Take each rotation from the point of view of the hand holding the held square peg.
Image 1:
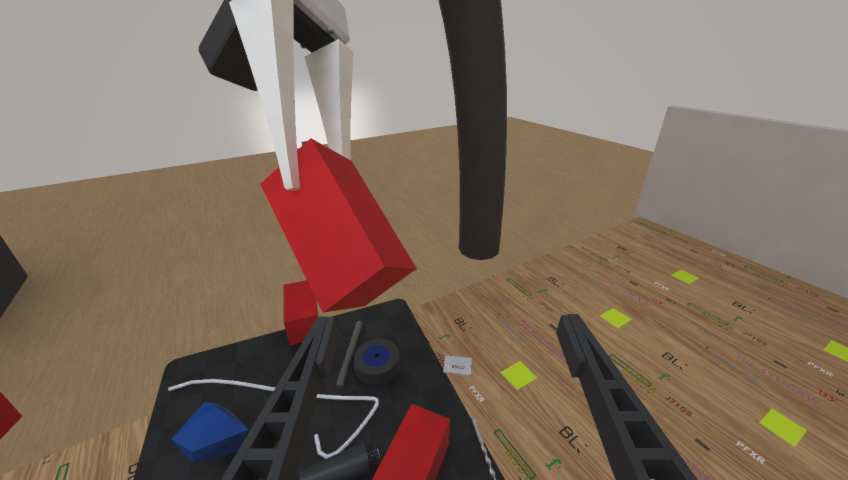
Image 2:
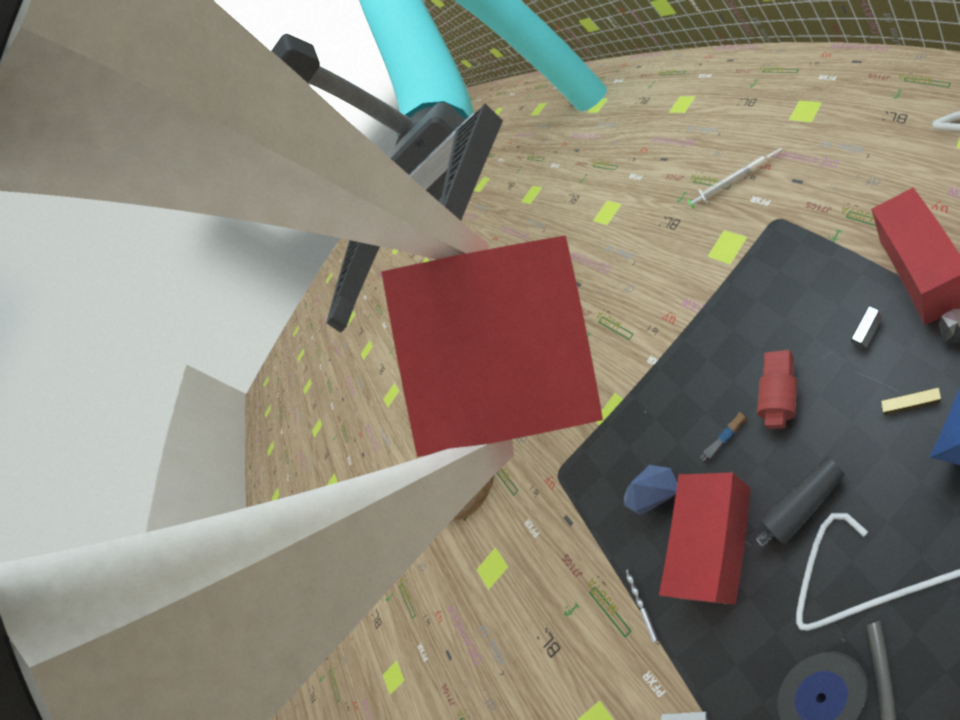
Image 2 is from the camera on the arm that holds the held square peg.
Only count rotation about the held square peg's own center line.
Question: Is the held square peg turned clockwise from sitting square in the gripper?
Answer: no
